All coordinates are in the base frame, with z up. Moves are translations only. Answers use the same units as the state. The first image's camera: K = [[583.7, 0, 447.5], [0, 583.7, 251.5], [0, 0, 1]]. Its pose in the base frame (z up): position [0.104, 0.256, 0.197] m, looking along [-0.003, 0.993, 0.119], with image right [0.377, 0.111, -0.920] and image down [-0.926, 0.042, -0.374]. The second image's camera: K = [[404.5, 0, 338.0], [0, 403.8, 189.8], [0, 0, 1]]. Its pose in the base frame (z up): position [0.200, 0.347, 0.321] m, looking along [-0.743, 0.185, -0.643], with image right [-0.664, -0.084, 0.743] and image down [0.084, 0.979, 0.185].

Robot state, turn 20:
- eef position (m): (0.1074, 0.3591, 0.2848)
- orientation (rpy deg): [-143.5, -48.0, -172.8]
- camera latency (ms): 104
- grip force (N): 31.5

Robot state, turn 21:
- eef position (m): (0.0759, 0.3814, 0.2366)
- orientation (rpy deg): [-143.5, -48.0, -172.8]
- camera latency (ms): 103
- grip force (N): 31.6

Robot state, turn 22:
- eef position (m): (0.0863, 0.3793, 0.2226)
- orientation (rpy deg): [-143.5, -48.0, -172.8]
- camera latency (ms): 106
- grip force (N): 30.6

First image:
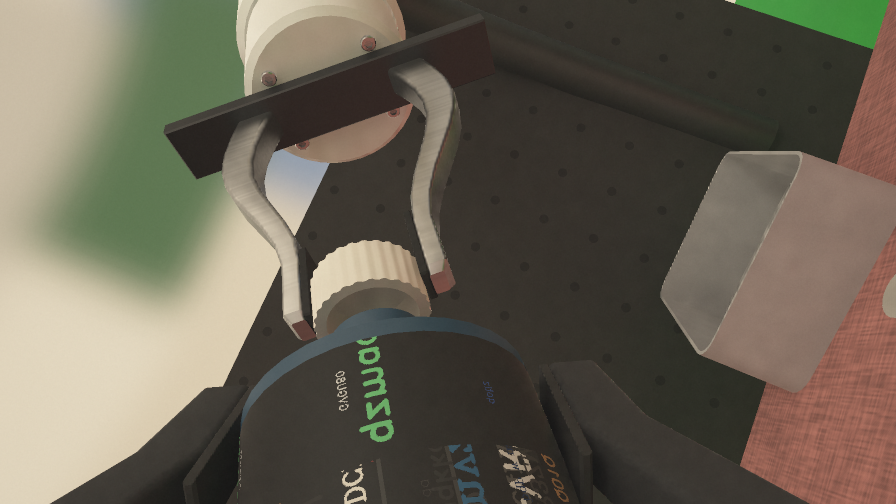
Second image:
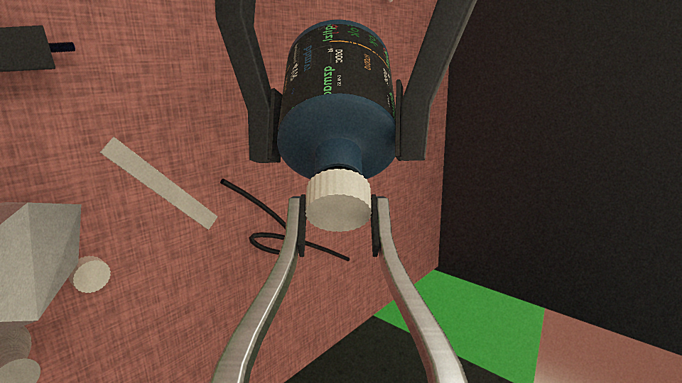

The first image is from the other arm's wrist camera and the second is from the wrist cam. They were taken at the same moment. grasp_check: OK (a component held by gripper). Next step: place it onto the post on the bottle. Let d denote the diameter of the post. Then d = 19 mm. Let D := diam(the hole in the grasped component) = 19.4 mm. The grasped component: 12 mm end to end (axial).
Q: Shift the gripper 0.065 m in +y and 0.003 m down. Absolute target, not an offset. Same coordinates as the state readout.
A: (0.0863, 0.4443, 0.2196)
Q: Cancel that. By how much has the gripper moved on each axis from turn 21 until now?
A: (0.0104, -0.0021, -0.0140)
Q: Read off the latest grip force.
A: 30.6 N
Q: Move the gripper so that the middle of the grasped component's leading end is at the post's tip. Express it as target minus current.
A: (-0.0026, -0.0035, -0.0028)
